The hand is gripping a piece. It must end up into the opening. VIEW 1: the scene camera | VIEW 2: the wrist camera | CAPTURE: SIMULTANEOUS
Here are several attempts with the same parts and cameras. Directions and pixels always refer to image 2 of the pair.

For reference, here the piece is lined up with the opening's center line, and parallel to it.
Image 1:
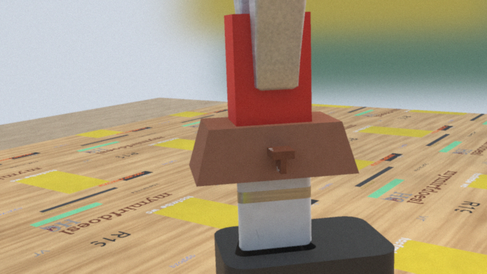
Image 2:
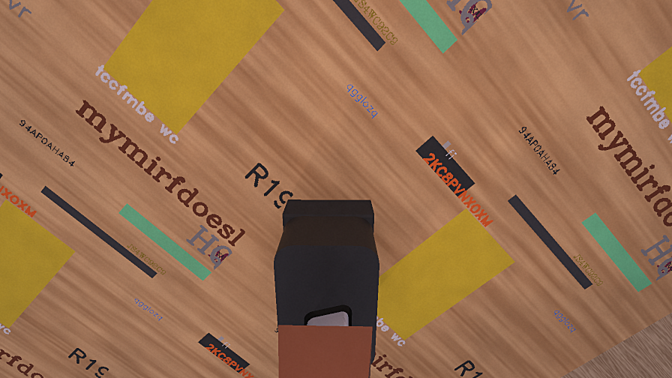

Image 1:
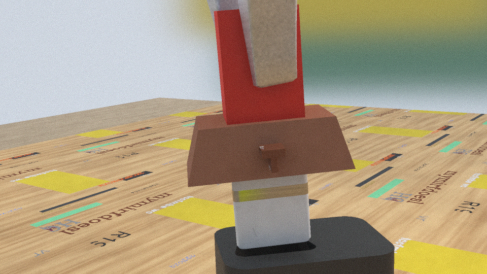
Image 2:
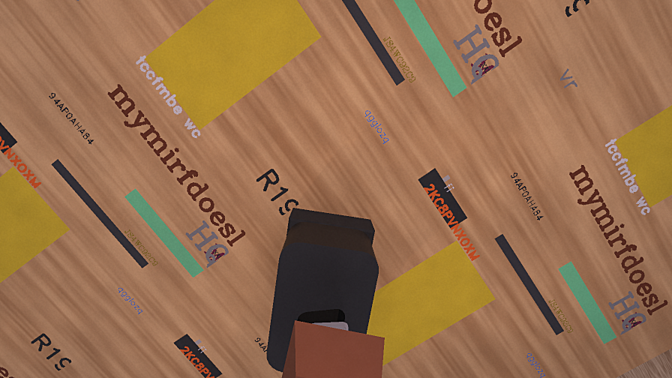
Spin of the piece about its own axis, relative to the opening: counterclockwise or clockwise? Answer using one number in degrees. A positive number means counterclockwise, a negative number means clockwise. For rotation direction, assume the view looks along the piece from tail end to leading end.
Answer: -4

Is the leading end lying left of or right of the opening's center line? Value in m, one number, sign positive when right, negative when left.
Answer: 0.002
